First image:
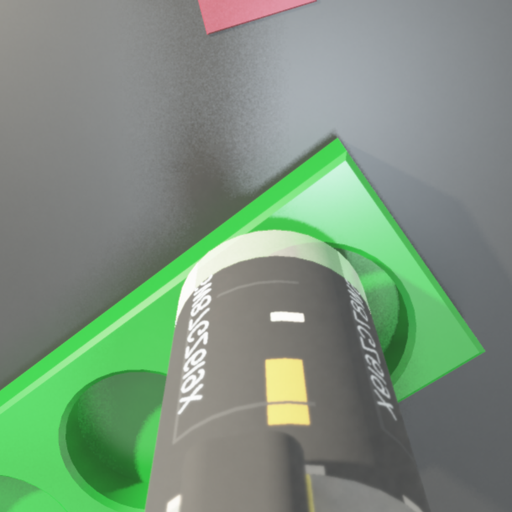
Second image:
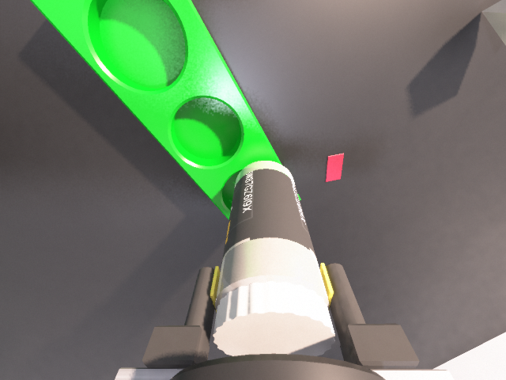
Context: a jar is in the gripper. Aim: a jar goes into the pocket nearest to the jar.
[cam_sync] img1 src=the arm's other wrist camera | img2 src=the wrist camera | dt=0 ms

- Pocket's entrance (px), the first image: [317, 335]
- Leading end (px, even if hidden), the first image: [271, 311]
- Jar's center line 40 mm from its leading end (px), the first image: [276, 397]
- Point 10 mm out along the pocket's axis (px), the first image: [319, 349]
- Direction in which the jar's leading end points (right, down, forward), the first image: [0.03, -0.55, 0.84]
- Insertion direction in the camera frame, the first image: [0.07, -0.40, 0.92]
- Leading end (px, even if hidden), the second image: [264, 186]
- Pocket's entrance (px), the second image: [250, 194]
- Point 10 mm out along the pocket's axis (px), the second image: [252, 200]
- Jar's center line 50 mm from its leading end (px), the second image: [266, 221]
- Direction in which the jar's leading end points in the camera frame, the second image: [0.03, -0.55, 0.84]
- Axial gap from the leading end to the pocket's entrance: 6 mm
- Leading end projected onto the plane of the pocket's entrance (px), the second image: [263, 182]
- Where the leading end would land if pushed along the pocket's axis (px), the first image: [271, 304]
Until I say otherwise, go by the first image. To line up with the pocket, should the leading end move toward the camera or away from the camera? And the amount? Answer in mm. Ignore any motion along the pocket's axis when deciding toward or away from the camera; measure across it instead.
Away, 12 mm
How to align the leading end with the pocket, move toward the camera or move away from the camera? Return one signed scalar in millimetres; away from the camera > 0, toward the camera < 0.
12
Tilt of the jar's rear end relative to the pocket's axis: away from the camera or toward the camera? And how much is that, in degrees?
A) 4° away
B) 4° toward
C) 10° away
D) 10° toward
C
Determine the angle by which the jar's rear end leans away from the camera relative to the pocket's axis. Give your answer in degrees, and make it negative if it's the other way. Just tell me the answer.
10
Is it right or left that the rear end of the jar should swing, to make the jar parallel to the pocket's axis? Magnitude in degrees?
Left, 1°
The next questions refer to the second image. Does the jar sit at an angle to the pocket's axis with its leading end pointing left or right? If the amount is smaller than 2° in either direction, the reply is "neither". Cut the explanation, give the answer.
Right
